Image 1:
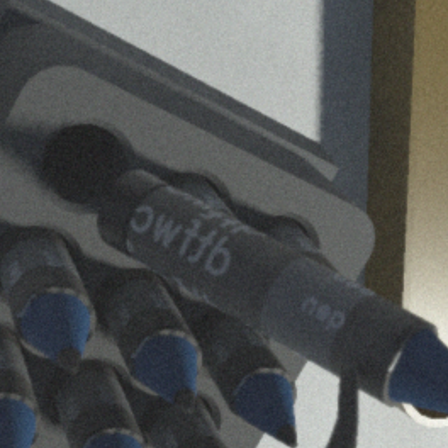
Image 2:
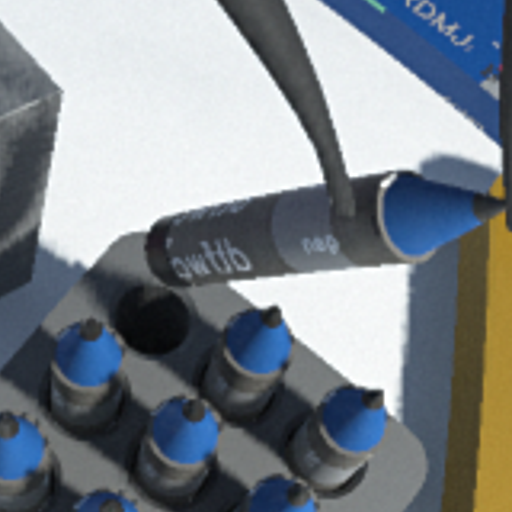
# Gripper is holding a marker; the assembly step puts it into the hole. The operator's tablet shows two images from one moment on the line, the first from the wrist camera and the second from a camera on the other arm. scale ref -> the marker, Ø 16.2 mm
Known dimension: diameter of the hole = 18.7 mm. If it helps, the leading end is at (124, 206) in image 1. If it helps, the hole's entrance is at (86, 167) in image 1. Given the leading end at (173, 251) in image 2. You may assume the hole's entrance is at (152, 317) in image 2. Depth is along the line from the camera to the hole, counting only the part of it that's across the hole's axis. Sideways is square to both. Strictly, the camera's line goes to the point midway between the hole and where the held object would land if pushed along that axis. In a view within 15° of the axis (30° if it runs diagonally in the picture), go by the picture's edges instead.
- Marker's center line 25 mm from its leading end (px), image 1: (218, 258)
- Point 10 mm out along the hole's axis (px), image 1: (94, 182)
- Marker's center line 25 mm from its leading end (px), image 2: (246, 239)
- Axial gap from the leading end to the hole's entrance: 33.5 mm
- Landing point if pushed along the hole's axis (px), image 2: (160, 307)
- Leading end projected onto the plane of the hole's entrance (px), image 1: (92, 154)
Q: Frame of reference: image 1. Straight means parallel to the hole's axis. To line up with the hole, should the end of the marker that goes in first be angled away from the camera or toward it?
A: away
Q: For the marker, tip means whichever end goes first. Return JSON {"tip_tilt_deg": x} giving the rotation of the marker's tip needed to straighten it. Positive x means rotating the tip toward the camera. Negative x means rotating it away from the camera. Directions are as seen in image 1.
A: {"tip_tilt_deg": -23.9}
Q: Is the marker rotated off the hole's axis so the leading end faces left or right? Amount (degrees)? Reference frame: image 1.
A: 24.2 degrees left
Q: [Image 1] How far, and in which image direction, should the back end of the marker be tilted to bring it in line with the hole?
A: 24.2° to the left
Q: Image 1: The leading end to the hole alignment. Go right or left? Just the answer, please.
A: Left
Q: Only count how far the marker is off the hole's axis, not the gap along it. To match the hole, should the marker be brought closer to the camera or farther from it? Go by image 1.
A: Farther
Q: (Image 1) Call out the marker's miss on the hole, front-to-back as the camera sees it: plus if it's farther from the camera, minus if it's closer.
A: -1.9 mm
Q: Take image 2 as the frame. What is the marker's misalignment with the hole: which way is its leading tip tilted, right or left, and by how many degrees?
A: Left, 32.6 degrees
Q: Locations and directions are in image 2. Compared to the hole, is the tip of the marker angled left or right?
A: Left.
